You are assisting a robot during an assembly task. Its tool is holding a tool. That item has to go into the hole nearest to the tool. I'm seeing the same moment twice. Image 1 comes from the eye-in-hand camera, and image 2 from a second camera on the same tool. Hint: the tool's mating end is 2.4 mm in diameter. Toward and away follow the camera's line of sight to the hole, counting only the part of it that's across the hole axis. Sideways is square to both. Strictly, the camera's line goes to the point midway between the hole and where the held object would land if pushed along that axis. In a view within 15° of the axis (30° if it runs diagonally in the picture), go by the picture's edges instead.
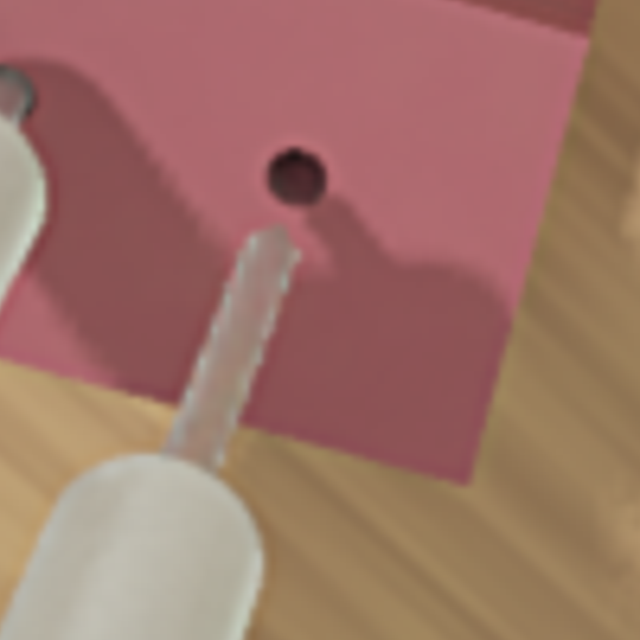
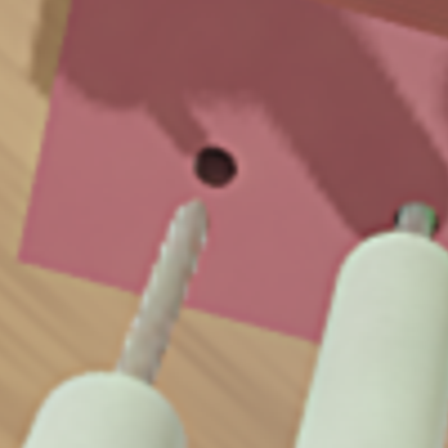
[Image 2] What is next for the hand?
It's lined up and straight, so slide it straight in.
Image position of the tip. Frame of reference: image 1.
(280,226)
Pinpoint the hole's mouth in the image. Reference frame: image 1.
(296,178)
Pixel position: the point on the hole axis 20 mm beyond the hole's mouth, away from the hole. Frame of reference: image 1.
(236,334)
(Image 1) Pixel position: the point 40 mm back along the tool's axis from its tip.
(140,588)
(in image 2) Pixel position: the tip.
(199,201)
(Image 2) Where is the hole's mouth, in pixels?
(214,167)
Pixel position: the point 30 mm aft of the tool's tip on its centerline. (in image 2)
(129,390)
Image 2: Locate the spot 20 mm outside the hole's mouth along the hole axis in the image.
(173,278)
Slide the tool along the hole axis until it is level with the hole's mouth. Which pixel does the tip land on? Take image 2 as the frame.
(212,167)
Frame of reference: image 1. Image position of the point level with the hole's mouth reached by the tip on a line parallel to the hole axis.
(299,178)
